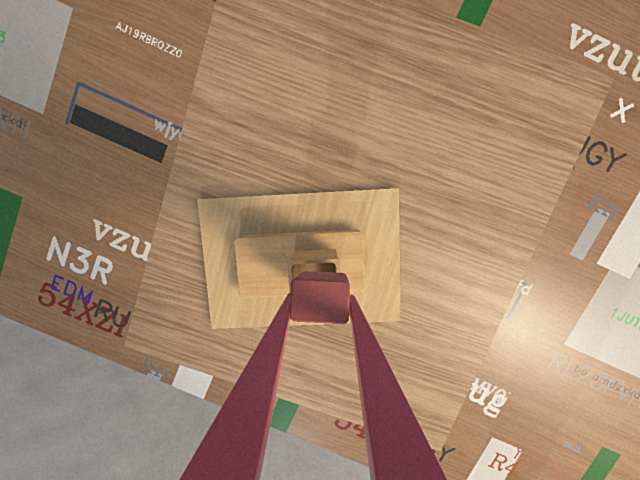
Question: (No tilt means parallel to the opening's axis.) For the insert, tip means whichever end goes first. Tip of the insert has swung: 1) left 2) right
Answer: 2

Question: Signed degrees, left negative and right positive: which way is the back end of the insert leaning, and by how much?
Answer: -3°

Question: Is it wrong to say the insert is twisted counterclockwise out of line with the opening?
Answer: Yes

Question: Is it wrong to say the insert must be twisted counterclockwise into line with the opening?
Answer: No

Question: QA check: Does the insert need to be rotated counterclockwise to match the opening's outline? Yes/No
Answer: Yes

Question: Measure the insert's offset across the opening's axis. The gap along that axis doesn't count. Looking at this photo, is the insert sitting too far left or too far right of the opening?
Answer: It's sitting too far right.

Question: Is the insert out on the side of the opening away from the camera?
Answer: Yes

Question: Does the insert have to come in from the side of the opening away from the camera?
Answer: Yes

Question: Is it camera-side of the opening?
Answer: No.

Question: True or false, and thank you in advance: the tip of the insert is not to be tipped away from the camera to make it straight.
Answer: True
